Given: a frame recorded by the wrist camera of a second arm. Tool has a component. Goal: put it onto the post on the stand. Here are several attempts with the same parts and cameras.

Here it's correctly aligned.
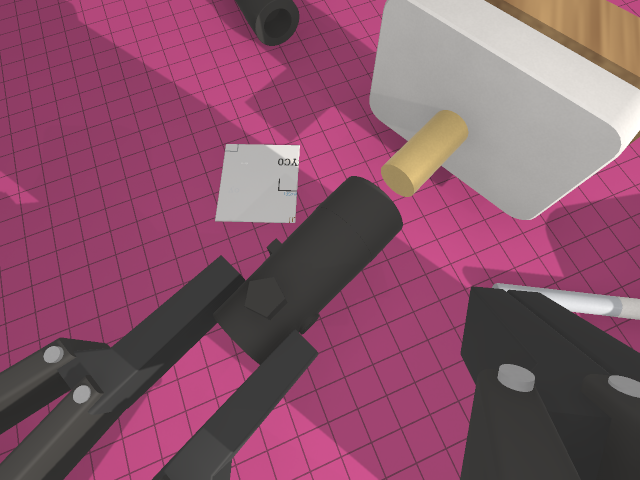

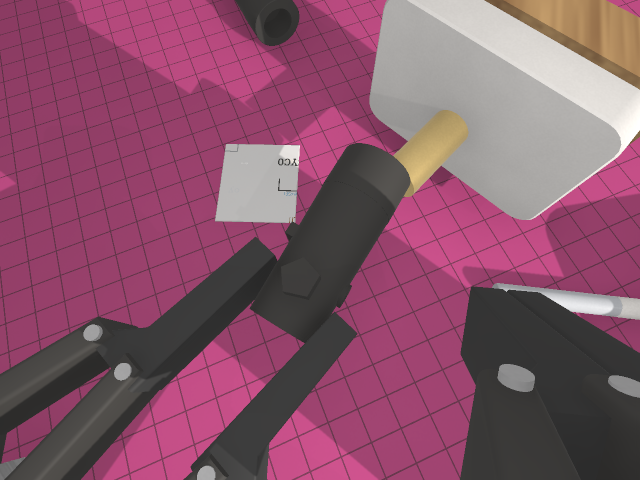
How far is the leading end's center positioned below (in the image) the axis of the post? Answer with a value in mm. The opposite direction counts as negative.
-8.7
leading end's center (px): (376, 168)
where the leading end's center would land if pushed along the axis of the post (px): (382, 162)
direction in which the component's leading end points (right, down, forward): [0.51, -0.83, 0.23]

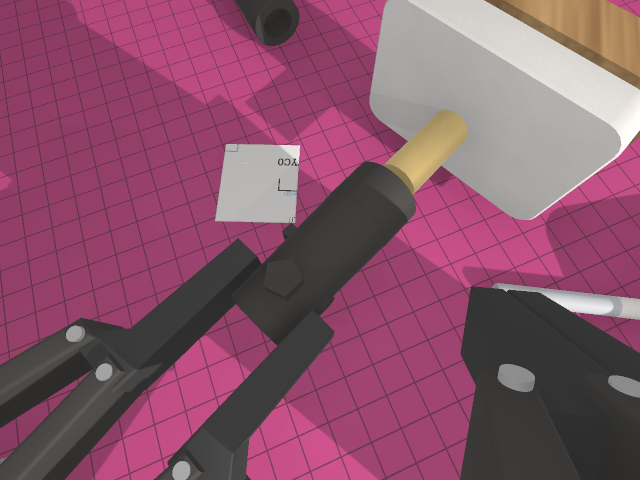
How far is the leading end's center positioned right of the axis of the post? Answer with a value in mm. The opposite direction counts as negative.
-0.3
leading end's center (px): (386, 190)
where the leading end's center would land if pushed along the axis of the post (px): (396, 180)
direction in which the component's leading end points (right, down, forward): [0.69, -0.68, 0.24]

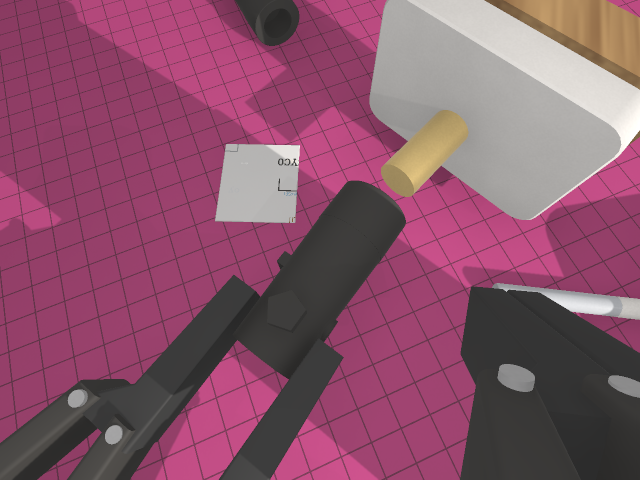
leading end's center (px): (374, 205)
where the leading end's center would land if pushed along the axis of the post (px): (395, 184)
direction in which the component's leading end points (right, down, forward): [0.59, -0.76, 0.28]

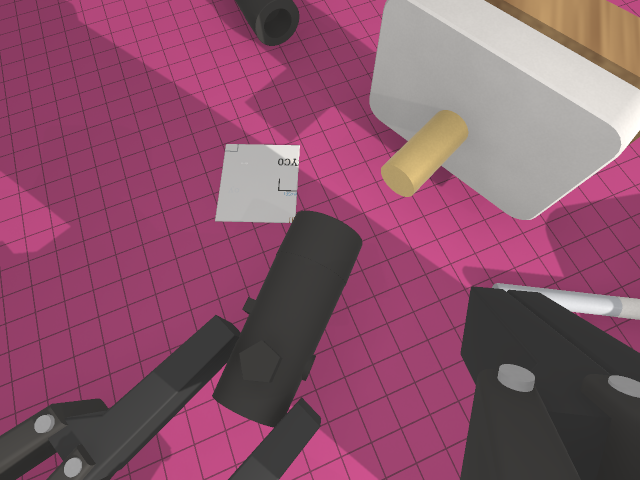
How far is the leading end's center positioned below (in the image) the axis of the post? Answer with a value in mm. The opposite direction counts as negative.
-5.0
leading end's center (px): (328, 230)
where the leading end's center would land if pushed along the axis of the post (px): (382, 177)
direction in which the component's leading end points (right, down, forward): [0.40, -0.86, 0.31]

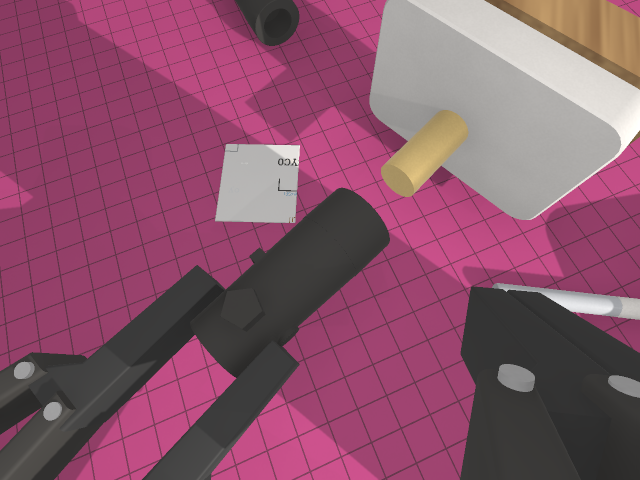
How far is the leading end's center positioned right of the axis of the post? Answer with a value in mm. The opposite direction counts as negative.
+0.3
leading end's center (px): (361, 217)
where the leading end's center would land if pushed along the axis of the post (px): (398, 181)
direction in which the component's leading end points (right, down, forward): [0.73, -0.64, 0.24]

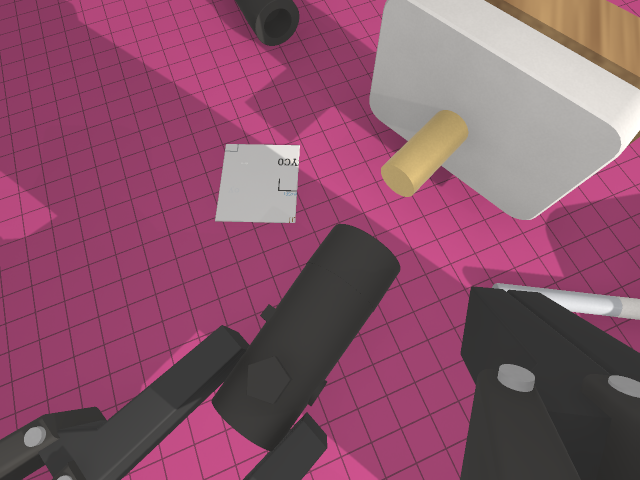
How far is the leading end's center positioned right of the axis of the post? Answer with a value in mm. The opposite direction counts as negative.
+9.2
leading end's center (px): (366, 249)
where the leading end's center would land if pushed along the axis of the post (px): (418, 194)
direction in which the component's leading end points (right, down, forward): [0.58, -0.77, 0.28]

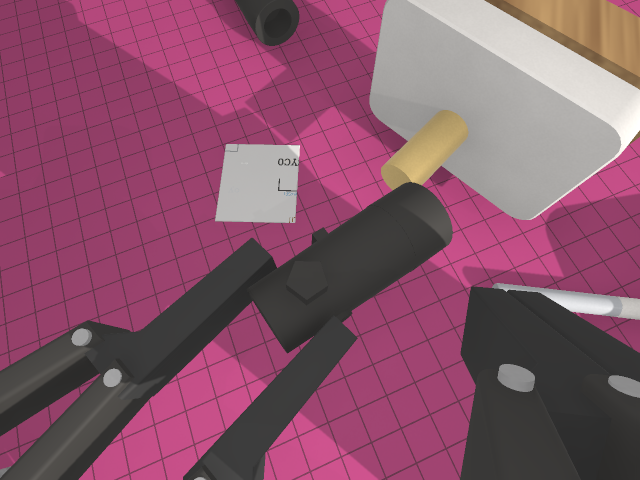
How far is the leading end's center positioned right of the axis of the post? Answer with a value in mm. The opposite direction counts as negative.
+15.9
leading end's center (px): (423, 215)
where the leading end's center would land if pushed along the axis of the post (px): (431, 207)
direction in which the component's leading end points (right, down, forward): [0.81, -0.52, 0.27]
